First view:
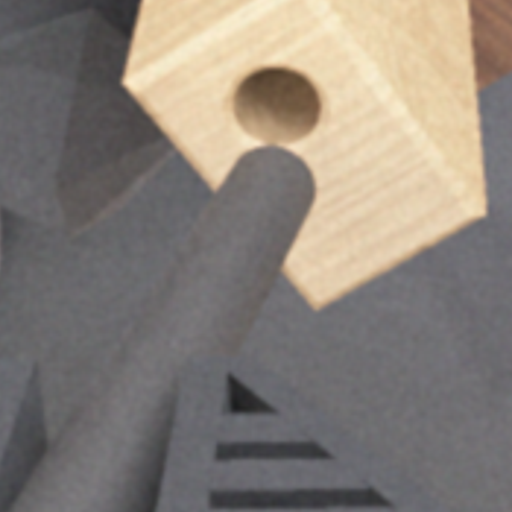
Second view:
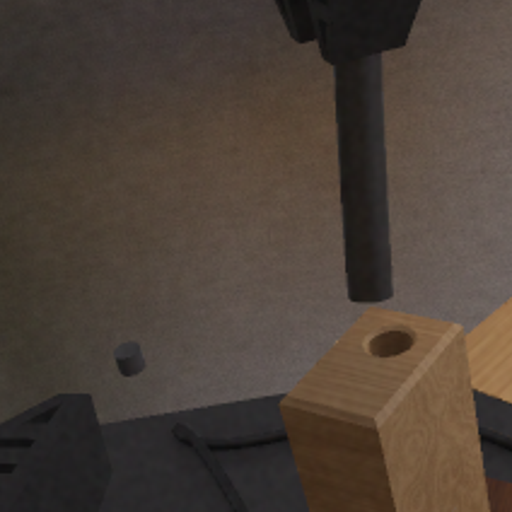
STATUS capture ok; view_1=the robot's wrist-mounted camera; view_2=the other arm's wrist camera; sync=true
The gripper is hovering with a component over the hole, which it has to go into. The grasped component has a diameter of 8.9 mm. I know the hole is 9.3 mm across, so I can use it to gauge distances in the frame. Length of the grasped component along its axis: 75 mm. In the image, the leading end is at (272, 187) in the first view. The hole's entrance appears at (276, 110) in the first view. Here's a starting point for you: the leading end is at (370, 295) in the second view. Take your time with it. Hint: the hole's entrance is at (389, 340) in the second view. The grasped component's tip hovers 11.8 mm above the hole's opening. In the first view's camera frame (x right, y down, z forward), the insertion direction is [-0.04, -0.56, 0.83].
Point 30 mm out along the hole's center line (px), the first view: (261, 269)
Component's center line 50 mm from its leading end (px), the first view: (136, 422)
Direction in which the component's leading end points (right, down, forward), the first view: [0.11, -0.40, 0.91]
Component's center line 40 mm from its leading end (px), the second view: (358, 90)
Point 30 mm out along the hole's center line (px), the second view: (366, 209)
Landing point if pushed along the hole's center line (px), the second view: (380, 344)
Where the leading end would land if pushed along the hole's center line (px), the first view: (277, 129)

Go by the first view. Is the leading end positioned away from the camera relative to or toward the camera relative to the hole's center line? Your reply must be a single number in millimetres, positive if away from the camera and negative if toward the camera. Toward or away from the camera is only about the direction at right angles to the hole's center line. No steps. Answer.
2

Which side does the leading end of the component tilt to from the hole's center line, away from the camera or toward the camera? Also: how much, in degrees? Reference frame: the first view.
Away, 9°

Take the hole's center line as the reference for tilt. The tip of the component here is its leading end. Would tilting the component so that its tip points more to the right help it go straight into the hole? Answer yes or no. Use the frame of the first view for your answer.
no

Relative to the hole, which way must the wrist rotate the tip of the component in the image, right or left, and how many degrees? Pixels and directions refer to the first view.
Left, 10 degrees
